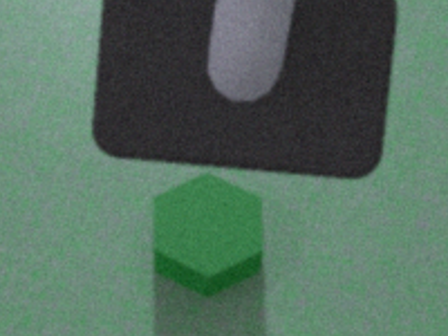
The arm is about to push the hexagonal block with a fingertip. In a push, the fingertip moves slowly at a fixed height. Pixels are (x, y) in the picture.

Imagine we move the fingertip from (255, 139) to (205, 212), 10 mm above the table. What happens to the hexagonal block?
It slides, and turns counterclockwise by about 20° (seen from above).

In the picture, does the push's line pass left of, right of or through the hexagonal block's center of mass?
Left of it

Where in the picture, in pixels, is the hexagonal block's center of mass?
(207, 234)
